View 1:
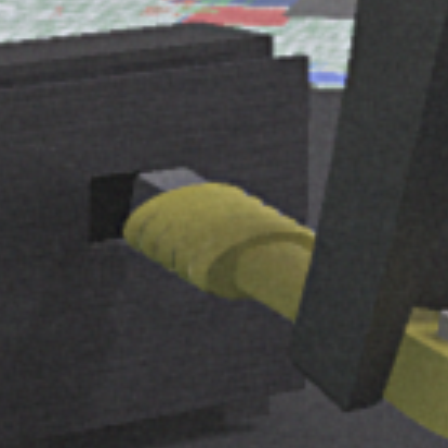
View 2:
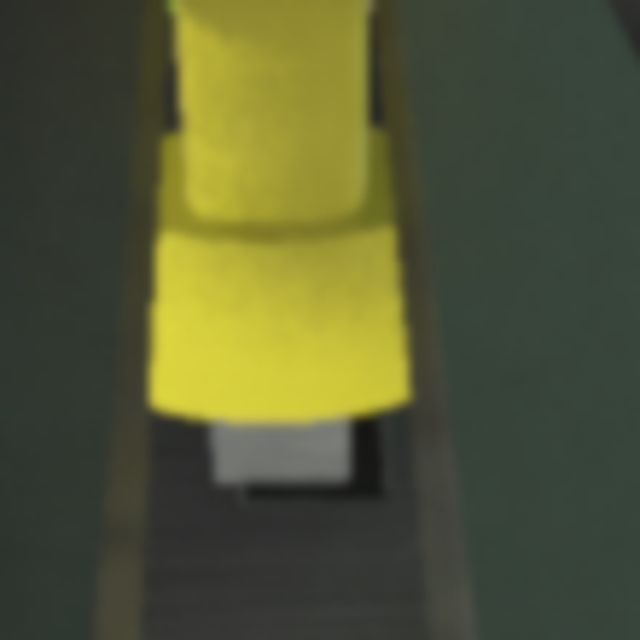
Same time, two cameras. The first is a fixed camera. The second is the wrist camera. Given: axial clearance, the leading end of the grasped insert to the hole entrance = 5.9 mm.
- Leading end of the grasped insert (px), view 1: (154, 199)
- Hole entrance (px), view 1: (117, 209)
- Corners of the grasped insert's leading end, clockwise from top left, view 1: (136, 174), (181, 168), (172, 223), (127, 229)
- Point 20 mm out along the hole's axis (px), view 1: (203, 230)
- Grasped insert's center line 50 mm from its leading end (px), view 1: (375, 330)
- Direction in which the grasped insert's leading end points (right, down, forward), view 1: [-0.56, -0.32, 0.76]
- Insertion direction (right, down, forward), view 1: [-0.58, -0.11, 0.81]
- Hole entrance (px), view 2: (312, 429)
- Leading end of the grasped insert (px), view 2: (281, 426)
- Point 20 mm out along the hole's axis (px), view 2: (312, 308)
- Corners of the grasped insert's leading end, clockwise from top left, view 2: (219, 376), (340, 373), (345, 478), (219, 482)
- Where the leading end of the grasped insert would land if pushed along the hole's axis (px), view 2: (282, 458)
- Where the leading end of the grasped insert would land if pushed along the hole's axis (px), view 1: (129, 192)
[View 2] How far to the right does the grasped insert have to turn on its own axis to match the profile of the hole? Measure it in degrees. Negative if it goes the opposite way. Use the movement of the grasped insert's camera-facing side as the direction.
0.0
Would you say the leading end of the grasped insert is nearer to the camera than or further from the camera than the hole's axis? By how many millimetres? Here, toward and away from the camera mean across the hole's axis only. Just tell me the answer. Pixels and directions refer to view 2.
Nearer, 2 mm
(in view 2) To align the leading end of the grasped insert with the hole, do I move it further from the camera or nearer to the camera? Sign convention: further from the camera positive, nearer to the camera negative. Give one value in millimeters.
2
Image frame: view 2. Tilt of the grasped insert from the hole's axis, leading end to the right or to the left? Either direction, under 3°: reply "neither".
neither
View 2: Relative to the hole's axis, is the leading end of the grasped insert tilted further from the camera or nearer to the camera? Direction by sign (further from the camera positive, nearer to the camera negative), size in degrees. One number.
-12.5
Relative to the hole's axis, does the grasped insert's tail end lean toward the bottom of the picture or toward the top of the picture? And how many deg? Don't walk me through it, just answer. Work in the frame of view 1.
Down, 12.0°
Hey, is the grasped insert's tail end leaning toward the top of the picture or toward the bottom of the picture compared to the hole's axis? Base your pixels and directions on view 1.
Down
